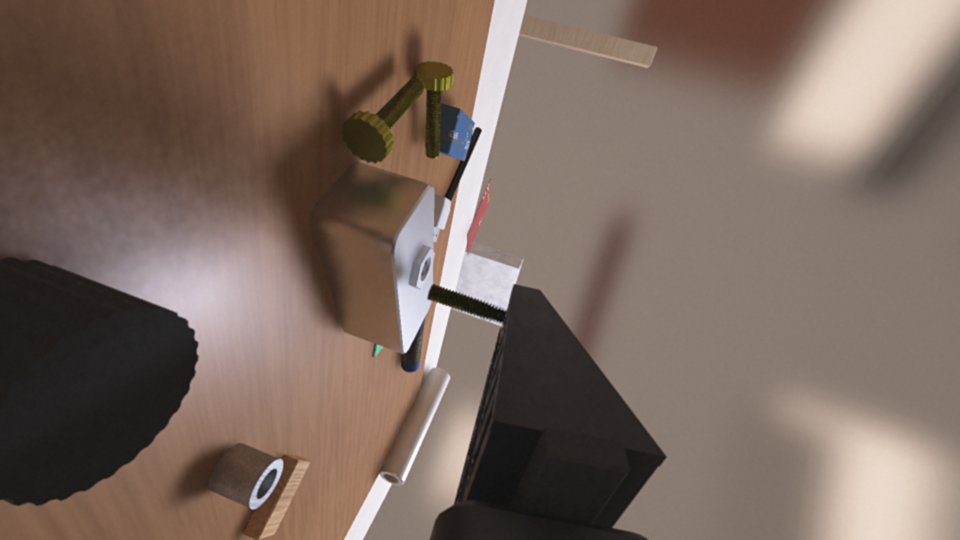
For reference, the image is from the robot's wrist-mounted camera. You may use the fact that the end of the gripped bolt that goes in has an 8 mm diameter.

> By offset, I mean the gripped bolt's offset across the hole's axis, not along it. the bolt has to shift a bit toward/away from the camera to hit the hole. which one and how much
away, 9 mm
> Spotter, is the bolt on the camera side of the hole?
Yes
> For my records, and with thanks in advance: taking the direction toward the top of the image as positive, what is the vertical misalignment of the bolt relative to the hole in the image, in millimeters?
-9 mm
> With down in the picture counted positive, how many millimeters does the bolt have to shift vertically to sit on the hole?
-9 mm
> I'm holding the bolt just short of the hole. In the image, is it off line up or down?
down
